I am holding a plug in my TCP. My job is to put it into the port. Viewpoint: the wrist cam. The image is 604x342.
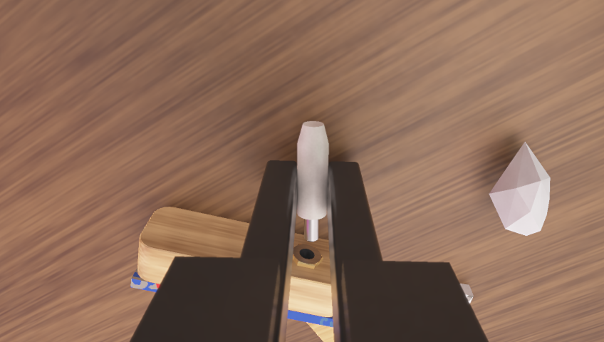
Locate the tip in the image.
(311, 239)

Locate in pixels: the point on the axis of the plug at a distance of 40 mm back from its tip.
(313, 135)

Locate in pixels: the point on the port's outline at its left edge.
(299, 251)

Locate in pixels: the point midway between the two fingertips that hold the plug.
(312, 182)

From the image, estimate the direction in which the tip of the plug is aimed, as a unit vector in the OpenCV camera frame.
[-0.01, 0.92, 0.38]

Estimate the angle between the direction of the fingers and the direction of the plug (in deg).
90°

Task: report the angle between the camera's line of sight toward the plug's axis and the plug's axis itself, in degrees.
59°

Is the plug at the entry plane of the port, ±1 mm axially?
no

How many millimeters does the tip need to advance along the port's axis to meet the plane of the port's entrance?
7.0 mm

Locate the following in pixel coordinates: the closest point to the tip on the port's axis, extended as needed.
(311, 239)

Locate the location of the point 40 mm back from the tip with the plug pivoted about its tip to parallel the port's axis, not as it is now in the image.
(340, 143)

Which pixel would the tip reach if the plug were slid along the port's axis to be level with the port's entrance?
(306, 253)

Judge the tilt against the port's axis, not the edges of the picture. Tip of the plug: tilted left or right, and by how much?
Right by 14°

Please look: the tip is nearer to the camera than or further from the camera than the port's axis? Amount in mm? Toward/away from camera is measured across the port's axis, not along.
further, 0.2 mm

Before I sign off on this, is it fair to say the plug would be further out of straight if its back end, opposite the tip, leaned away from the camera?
Yes

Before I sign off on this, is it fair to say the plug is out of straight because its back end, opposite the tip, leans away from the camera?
Yes
